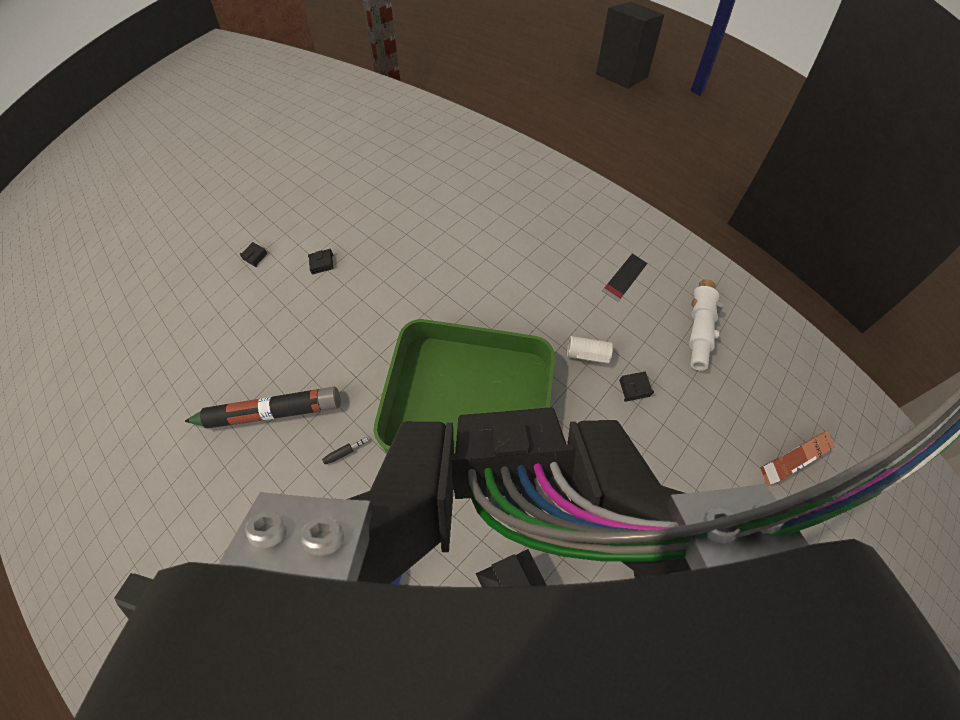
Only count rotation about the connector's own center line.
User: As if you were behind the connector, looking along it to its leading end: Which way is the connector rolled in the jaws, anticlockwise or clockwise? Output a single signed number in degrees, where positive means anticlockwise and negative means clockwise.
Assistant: 4.9
